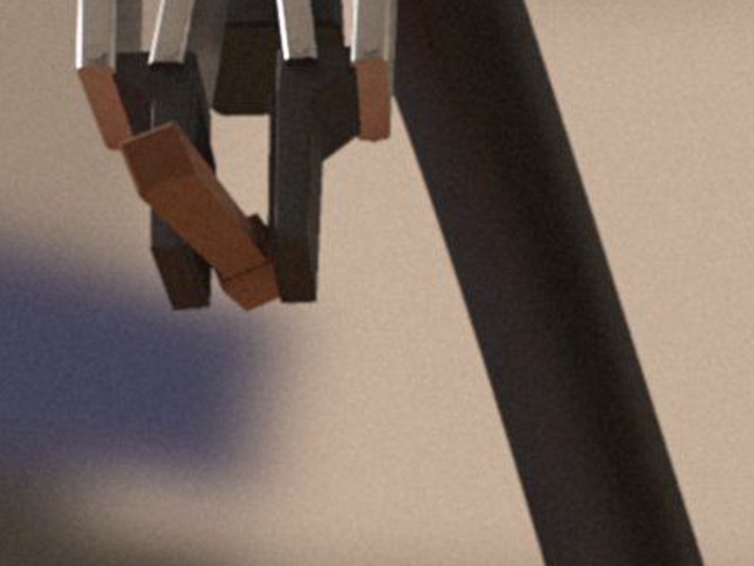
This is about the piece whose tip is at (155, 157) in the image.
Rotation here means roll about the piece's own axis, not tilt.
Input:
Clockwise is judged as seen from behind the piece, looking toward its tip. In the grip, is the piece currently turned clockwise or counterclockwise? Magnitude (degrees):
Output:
20° clockwise
